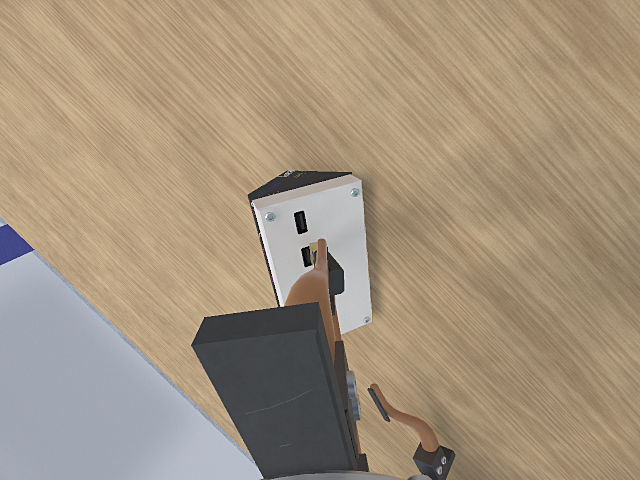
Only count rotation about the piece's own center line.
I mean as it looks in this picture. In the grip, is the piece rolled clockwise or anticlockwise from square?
Clockwise
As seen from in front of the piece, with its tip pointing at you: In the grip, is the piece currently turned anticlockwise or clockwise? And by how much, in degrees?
8° anticlockwise
